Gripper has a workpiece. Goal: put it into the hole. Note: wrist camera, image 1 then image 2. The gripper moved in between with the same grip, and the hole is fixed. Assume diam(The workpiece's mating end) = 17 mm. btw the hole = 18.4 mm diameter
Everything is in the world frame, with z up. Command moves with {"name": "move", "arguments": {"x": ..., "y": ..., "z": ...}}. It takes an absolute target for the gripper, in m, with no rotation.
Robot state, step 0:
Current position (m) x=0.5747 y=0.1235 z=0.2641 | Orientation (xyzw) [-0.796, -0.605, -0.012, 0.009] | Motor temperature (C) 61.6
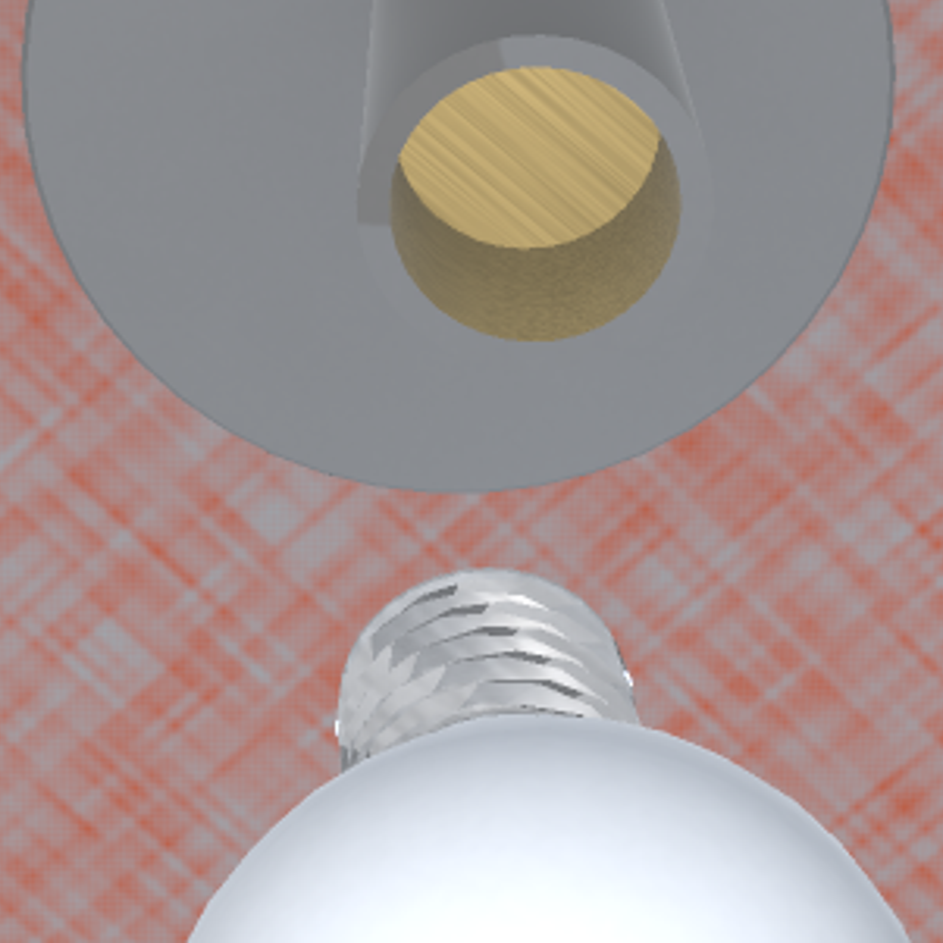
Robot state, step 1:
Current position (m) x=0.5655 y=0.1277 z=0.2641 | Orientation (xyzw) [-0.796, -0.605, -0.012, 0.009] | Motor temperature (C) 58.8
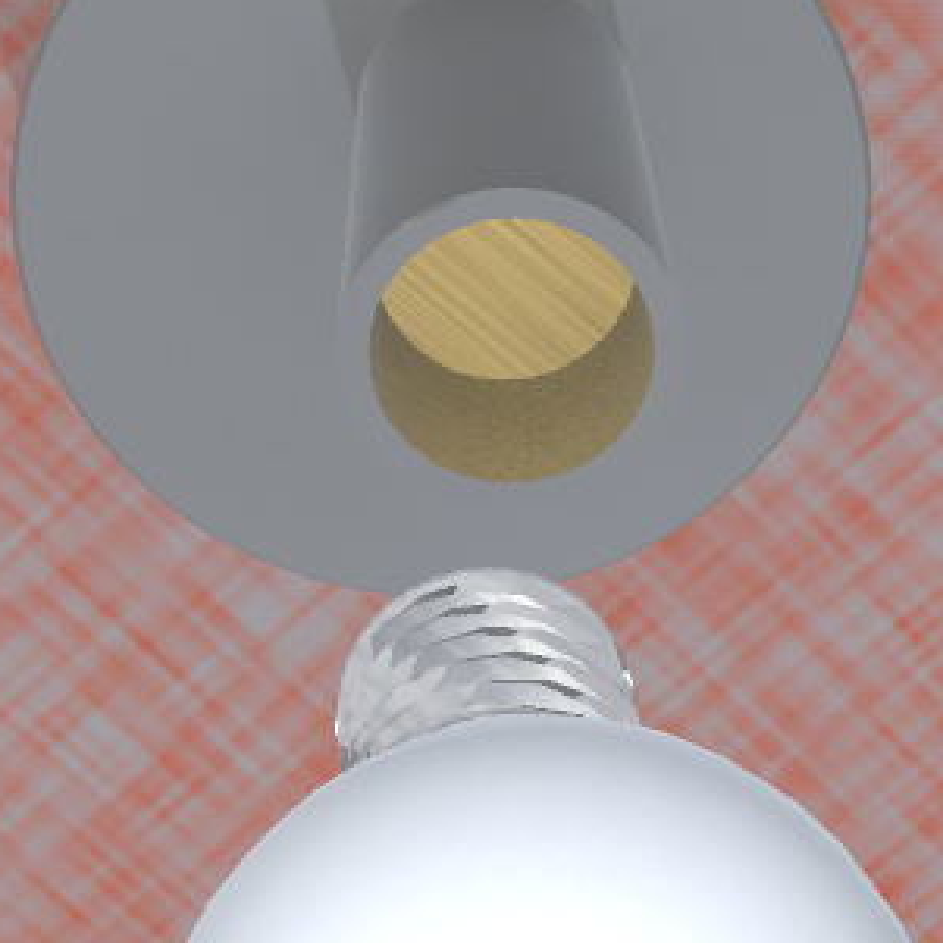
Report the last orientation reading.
[-0.796, -0.605, -0.012, 0.009]
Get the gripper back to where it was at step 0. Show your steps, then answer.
Now at x=0.5655 y=0.1277 z=0.2641
Move by x=0.0092 y=-0.0042 z=0.0000
x: 0.5655 + 0.0092 = 0.5747
y: 0.1277 - 0.0042 = 0.1235
z: 0.2641 + 0.0000 = 0.2641
Final answer: {"name": "move", "arguments": {"x": 0.5747, "y": 0.1235, "z": 0.2641}}
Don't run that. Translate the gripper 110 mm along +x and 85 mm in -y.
{"name": "move", "arguments": {"x": 0.6755, "y": 0.0427, "z": 0.2641}}
